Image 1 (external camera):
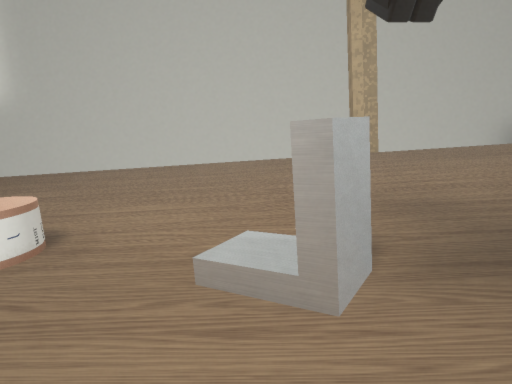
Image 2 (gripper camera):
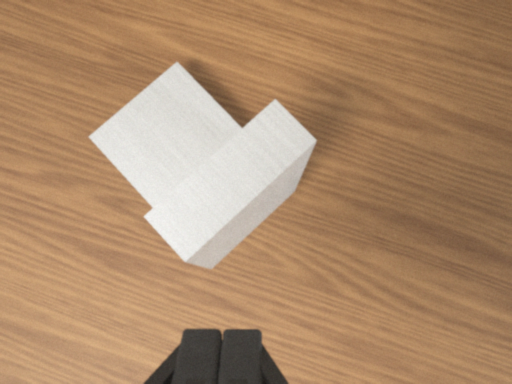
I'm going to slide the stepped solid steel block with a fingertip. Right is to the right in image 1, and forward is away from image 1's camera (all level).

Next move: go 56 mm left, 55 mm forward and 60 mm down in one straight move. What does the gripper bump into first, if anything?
The stepped solid steel block
